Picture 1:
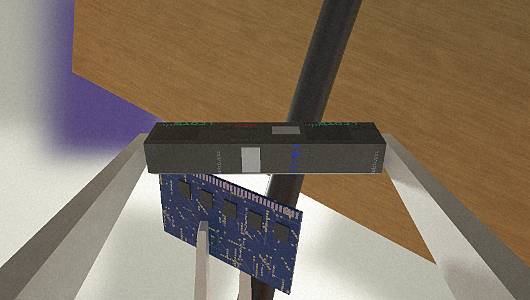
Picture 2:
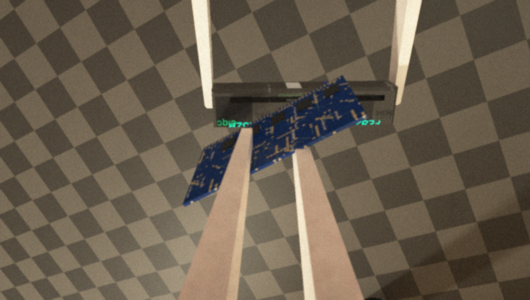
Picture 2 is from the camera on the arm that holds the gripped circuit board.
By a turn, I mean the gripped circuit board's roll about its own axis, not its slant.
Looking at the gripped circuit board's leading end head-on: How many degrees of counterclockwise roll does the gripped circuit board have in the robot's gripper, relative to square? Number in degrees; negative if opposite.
-29.5
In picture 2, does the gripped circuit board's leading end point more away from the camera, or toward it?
Away
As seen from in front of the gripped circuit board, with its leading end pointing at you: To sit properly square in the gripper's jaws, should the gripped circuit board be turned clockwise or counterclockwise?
Counterclockwise
